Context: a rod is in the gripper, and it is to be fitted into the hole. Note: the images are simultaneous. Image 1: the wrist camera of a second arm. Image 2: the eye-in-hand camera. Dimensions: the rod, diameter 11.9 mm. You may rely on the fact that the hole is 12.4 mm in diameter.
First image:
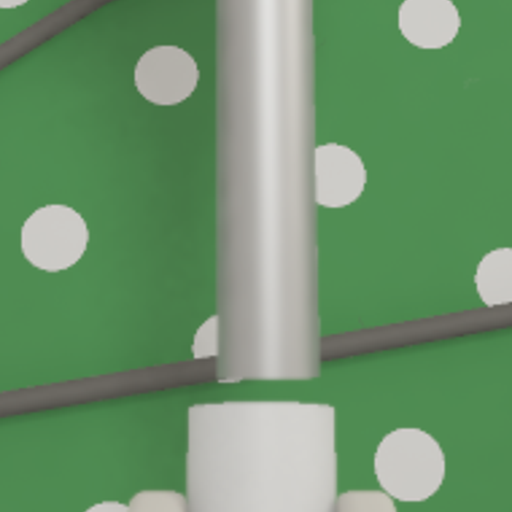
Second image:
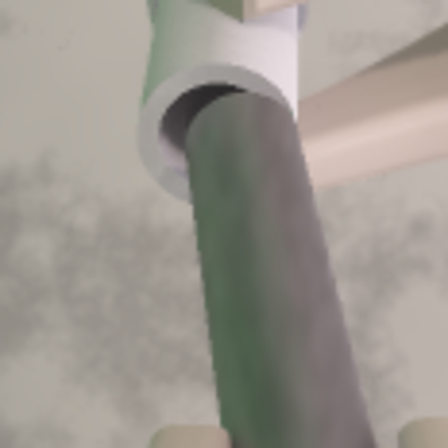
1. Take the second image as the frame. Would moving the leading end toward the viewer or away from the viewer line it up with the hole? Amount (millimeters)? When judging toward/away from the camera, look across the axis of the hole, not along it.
1 mm away

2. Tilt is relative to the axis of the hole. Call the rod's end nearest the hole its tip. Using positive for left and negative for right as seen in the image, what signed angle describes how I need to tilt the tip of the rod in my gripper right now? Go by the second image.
-7°
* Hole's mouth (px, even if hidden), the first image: [261, 408]
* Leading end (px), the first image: [268, 377]
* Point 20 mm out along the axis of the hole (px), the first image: [261, 239]
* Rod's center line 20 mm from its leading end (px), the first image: [266, 204]
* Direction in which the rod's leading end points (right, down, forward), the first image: [0.01, 0.97, -0.24]
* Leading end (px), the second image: [242, 144]
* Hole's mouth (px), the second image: [217, 136]
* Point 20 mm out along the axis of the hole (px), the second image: [208, 239]
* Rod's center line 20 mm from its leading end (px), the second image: [262, 249]
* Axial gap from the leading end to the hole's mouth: 3 mm
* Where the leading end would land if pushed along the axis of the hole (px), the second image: [243, 128]
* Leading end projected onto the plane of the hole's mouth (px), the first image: [268, 406]

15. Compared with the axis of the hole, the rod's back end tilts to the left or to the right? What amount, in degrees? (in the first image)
1 degree left

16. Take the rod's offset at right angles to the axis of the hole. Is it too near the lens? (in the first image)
Yes

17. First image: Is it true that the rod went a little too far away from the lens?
No

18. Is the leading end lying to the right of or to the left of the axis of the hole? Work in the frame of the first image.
Right
